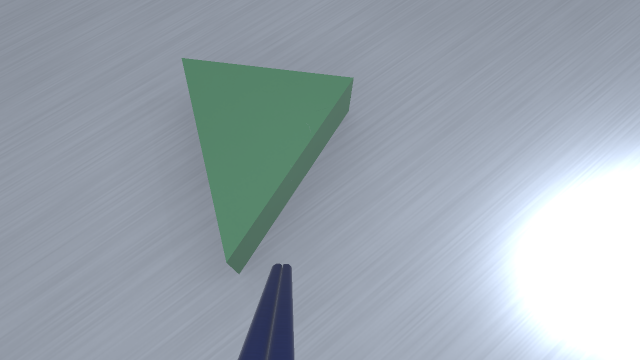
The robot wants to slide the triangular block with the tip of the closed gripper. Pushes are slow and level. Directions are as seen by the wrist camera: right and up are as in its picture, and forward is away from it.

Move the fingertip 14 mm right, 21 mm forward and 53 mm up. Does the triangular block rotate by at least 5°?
Yes

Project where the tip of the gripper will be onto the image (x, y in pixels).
[325, 111]

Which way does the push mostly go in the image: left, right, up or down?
up

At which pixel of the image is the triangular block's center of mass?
[259, 140]

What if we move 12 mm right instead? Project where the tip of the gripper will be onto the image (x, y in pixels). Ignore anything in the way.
[322, 270]

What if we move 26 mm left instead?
[198, 270]
